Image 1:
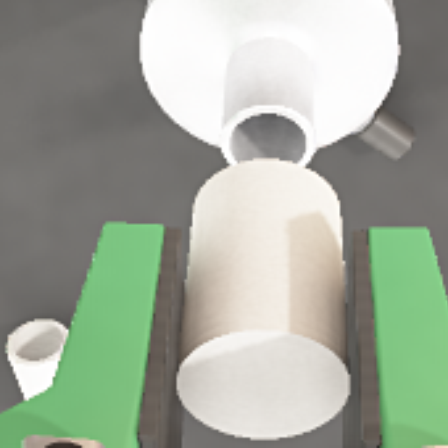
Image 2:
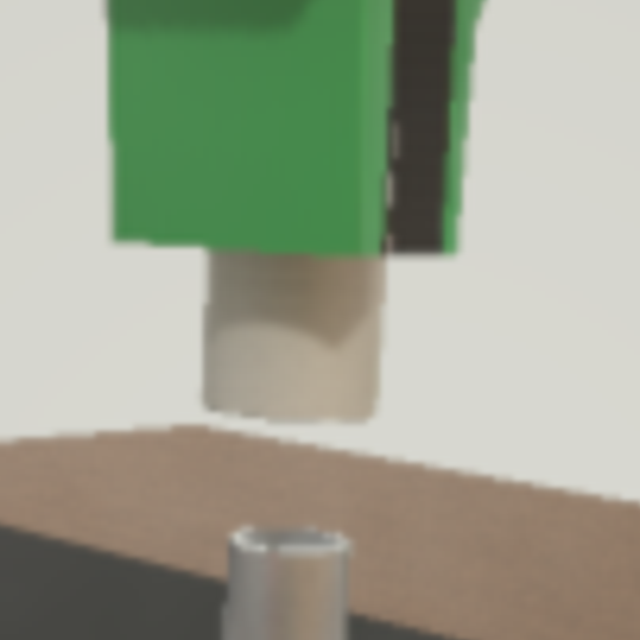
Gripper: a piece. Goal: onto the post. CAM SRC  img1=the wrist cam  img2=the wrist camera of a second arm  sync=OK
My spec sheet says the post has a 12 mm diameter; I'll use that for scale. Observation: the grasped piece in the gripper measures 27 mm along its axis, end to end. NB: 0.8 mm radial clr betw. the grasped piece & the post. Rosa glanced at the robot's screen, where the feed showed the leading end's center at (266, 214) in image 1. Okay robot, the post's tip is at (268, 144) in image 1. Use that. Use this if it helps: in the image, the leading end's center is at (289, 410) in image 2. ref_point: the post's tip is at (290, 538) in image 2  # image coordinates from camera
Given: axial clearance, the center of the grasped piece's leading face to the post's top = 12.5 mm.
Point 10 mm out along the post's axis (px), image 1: (267, 195)
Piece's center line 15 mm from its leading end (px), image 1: (264, 304)
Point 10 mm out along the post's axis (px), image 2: (295, 437)
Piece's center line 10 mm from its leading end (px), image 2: (294, 305)
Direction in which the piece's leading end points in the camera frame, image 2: [-0.06, 0.96, 0.26]
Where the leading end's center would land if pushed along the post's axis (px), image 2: (283, 537)
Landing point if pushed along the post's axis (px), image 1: (267, 149)
